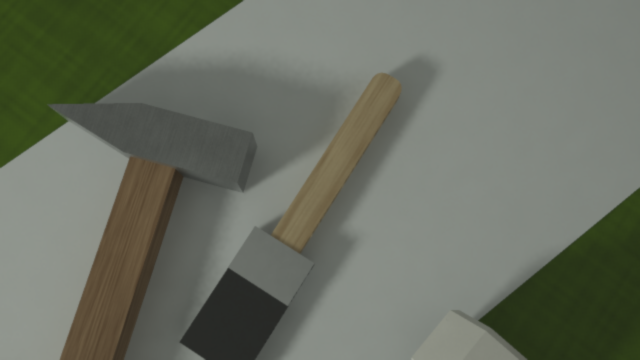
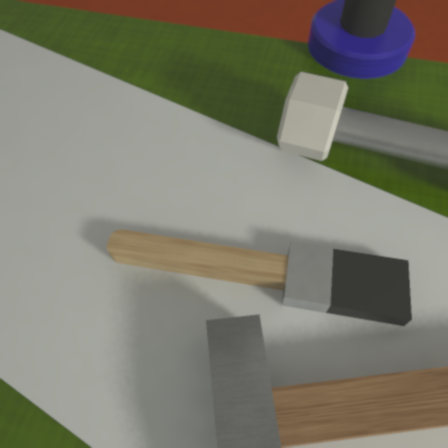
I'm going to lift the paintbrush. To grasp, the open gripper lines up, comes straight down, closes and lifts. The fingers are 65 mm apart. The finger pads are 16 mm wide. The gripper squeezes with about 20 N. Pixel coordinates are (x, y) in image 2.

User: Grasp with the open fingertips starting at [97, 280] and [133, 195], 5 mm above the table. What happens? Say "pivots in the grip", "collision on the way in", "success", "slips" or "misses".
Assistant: success
